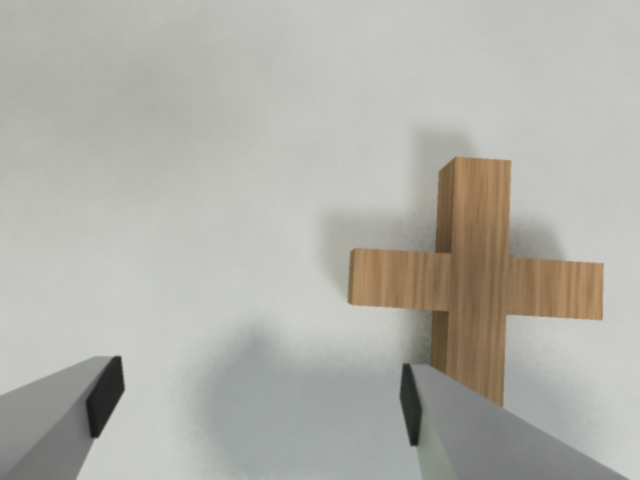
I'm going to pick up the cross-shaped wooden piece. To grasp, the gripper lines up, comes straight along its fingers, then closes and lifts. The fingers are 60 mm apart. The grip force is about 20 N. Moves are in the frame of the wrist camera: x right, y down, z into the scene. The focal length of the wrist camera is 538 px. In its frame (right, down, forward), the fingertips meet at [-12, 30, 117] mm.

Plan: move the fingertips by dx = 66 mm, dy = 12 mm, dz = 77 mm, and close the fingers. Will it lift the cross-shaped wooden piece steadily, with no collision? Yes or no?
Yes
